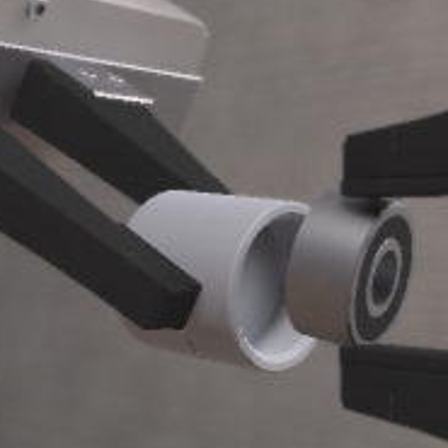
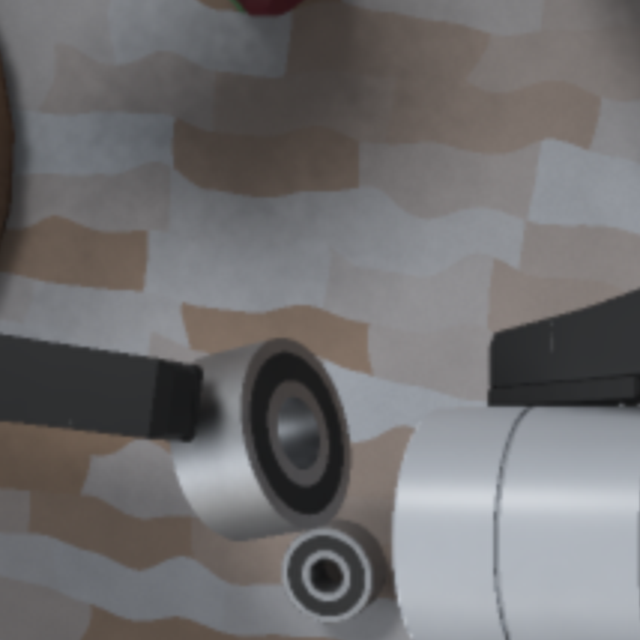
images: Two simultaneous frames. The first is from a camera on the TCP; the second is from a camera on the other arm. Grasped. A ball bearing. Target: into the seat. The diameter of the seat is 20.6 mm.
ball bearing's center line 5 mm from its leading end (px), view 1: (356, 271)
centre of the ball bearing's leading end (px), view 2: (299, 433)
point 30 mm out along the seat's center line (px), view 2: (183, 526)
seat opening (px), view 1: (286, 287)

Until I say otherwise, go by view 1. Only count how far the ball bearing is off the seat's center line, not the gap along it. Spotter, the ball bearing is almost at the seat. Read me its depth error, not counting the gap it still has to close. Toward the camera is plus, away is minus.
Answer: +10.5 mm

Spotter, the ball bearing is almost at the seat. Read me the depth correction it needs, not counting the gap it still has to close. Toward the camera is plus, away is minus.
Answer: -10.5 mm

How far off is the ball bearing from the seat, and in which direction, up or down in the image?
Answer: 4.3 mm up

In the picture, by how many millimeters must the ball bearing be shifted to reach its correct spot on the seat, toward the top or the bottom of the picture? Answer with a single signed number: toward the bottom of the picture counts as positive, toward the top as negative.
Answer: +4.3 mm
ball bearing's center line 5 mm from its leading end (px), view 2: (259, 441)

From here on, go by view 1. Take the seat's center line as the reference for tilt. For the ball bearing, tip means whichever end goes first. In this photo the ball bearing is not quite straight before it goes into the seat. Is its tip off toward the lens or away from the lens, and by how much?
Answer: Toward the lens, 10°

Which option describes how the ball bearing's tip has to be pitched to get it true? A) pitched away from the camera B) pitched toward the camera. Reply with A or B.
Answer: A
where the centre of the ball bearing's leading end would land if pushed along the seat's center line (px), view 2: (421, 433)
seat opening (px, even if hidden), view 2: (438, 532)
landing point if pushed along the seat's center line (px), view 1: (246, 251)
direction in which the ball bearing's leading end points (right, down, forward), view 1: [-0.86, -0.21, 0.47]

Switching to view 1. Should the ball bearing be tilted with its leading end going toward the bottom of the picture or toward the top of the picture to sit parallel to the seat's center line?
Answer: down

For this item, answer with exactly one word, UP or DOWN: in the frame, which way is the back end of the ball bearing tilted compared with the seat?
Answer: DOWN
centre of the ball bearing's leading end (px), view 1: (323, 262)
